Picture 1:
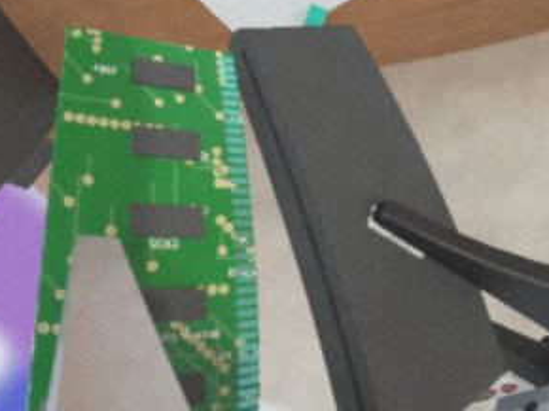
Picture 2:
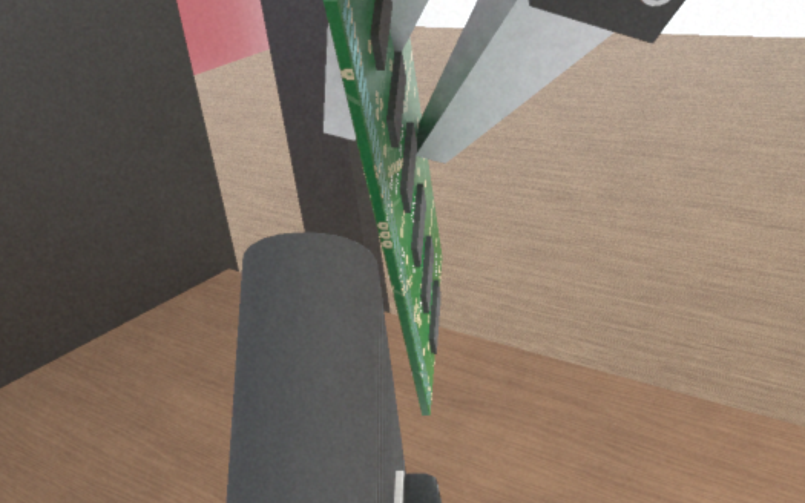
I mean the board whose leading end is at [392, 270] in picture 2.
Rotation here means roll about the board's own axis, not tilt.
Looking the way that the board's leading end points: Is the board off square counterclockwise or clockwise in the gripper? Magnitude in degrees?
clockwise, 26°

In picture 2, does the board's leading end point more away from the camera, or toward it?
toward

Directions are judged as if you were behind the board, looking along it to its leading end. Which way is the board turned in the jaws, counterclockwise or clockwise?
clockwise
